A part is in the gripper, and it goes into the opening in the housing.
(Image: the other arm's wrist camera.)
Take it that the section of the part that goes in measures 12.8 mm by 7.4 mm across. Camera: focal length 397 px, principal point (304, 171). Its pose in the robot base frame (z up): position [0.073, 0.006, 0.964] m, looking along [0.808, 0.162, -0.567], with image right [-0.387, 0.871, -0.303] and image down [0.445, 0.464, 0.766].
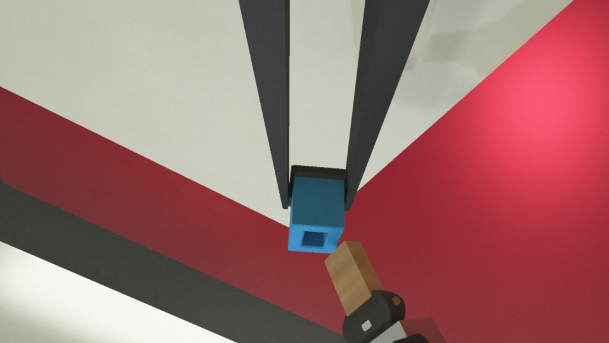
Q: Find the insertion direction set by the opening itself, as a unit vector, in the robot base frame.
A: [0.05, -0.27, -0.96]
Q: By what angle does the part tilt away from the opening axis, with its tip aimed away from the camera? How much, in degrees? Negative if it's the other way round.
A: 7
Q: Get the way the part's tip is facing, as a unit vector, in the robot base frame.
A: [0.31, -0.52, -0.80]
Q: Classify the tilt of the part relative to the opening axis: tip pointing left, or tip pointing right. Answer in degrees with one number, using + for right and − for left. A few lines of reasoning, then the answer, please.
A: Tip at (341, 251)
30 mm back along its center line: (379, 332)
If it were straight, that would be at (342, 341)
The difference has a component of 35.8 px right
At about 3.23 px/mm, that's 35.8 / 3.23 = 11.1 mm
Its tail end leans asin(11.1 / 30) = 22° that way, so its tip points left
Answer: -22
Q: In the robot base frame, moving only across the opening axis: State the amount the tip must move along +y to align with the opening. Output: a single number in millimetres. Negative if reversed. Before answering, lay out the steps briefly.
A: Move right ≈ -9.7 mm, along [-0.43, 0.86, -0.26]
Move farther from the camera ≈ -1.2 mm, along [0.90, 0.43, -0.07]
y: -9.7 × 0.86 + -1.2 × 0.43 = -8.9 mm
Answer: -8.9
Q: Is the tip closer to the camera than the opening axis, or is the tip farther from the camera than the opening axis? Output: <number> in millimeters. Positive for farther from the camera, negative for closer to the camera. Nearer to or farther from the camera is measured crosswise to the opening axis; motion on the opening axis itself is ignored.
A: 1.2
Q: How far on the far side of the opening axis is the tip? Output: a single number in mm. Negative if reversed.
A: 1.2
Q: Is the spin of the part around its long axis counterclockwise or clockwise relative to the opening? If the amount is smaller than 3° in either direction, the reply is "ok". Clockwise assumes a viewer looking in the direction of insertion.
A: clockwise
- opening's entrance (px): (314, 240)
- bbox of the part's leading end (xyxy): [324, 240, 358, 261]
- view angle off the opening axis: 67°
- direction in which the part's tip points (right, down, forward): [-0.33, -0.71, 0.62]
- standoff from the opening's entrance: 3.4 mm
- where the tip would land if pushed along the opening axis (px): (341, 242)
